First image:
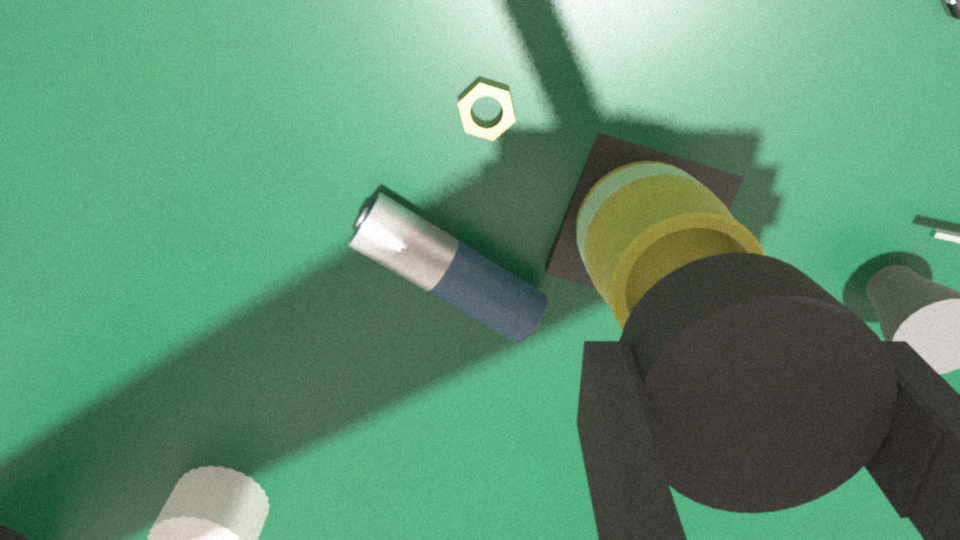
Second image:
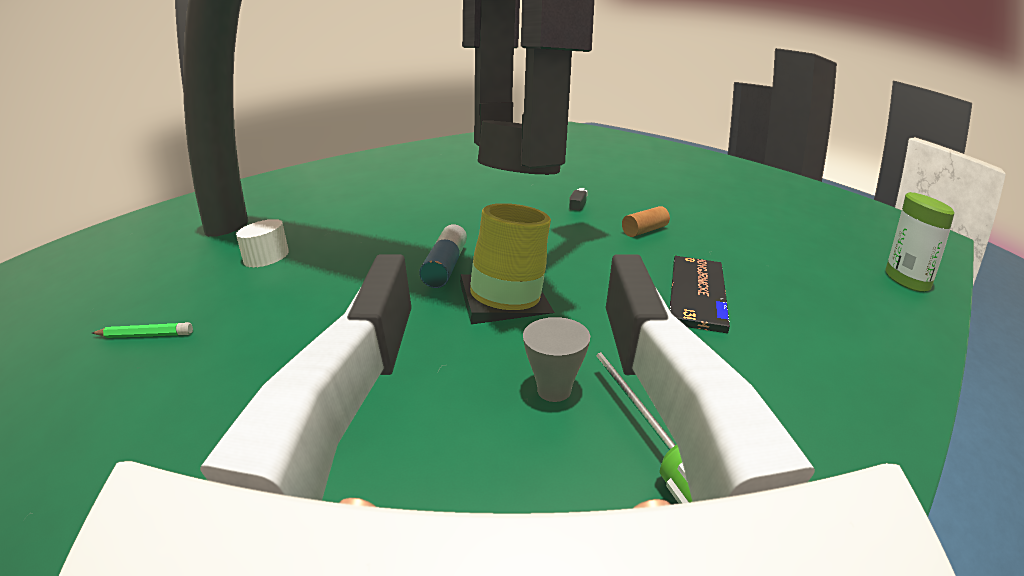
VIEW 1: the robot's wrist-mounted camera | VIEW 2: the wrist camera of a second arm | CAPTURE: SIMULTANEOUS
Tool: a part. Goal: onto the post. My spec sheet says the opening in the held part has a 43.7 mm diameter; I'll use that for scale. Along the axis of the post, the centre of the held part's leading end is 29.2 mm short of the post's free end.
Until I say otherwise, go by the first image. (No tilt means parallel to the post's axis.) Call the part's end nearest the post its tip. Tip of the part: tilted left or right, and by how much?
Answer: Right by 2°
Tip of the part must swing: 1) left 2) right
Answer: 1
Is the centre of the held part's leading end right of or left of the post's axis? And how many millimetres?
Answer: Left, 1 mm
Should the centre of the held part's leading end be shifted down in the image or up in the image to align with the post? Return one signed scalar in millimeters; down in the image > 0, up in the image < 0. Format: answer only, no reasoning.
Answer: -3
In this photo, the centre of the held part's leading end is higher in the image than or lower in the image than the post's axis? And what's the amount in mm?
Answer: Lower, 3 mm
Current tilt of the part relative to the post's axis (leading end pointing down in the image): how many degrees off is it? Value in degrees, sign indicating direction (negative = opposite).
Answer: 1
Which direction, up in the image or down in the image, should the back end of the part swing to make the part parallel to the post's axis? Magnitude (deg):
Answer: Down, 1 degree
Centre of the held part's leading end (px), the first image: (725, 353)
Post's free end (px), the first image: (690, 289)
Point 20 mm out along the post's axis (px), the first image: (715, 322)
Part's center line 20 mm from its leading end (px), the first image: (757, 401)
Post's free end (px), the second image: (516, 213)
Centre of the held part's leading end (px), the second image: (518, 166)
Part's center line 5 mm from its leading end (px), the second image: (519, 157)
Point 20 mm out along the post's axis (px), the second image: (521, 181)
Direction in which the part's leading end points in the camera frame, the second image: [-0.13, 0.91, 0.40]
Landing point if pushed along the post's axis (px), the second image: (511, 213)
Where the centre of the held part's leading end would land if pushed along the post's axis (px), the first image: (686, 299)
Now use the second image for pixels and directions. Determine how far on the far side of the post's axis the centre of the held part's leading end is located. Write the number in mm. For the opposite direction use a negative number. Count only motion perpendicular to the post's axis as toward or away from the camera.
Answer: -1
